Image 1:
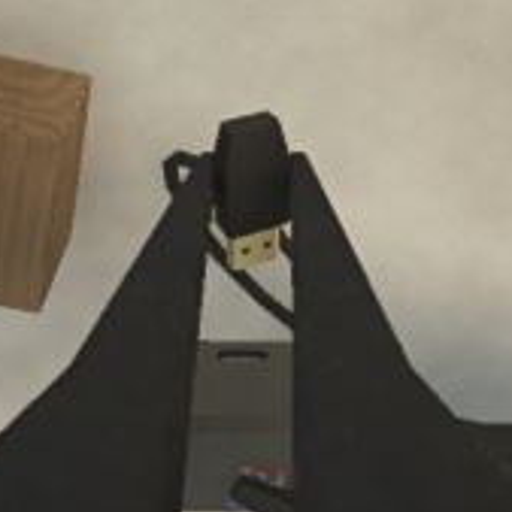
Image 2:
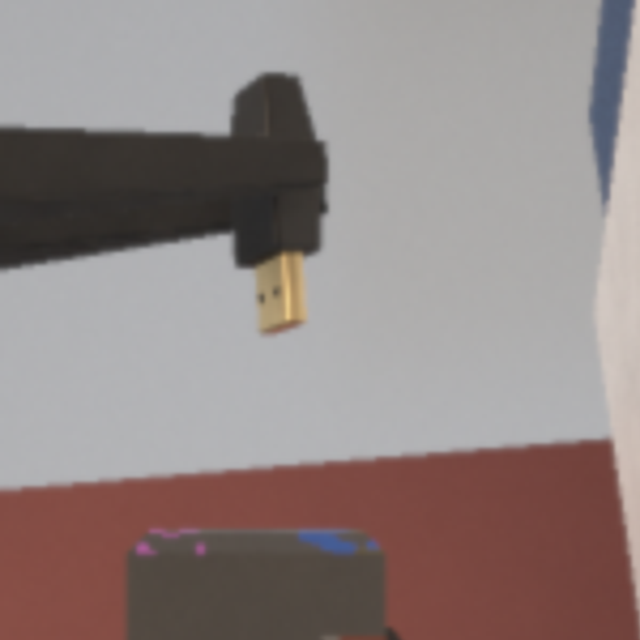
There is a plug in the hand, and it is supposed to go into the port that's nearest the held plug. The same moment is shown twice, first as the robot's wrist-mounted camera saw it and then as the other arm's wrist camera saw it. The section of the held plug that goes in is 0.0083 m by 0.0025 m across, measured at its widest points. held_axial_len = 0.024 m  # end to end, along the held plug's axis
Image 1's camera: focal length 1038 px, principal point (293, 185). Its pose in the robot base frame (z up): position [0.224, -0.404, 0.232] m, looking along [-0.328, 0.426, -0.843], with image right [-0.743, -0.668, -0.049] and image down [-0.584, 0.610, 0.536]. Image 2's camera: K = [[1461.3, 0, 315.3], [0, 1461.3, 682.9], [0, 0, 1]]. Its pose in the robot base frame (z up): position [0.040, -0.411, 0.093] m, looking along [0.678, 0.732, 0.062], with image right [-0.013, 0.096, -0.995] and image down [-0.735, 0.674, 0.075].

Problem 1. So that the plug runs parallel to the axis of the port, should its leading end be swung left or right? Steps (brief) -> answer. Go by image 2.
Leading end at (282, 328)
20 mm back along its center line: (269, 129)
If it were straight, that would be at (282, 128)
The difference has a component of 13.2 px left
At about 9.82 px/mm, that's 13.2 / 9.82 = 1.3 mm
Its back end leans asin(1.3 / 20) = 4° that way, so its leading end points right
So: Left
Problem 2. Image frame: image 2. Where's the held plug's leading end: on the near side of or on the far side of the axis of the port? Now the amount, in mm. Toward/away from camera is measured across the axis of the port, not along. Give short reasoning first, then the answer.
Image 2: leading end at (282, 328), port at (317, 530)
Image 1: leading end at (253, 261), port at (242, 355)
Let g be the gap along the axis, d the offset away from image 2's camera, and s the offset to the right in image 2
s ≈ -3.6 mm
In image 2 it looks 20.7 mm out along the axis: 1.0 g + 0.01 d = 20.7
In image 1 it looks 1.8 mm across the axis (right is positive): -1.0 d + 0.03 s = 1.8
Solving: g = 20.7 mm, d = -1.9 mm
So: Near side, 1.9 mm
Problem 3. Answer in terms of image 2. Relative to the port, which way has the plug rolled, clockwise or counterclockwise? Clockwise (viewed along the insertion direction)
Counterclockwise
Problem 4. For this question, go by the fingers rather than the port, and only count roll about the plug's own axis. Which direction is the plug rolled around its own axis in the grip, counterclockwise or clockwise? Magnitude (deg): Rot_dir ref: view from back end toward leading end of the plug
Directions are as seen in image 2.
Counterclockwise, 27 degrees
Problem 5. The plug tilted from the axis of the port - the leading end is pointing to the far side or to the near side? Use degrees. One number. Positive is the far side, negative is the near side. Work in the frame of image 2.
-1
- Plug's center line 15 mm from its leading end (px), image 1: (251, 178)
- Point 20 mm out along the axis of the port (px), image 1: (241, 252)
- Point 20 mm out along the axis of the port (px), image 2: (317, 338)
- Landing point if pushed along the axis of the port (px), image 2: (283, 530)
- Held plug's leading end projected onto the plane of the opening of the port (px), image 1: (253, 369)
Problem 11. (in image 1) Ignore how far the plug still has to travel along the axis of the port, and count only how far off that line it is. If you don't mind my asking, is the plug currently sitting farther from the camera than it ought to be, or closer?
closer
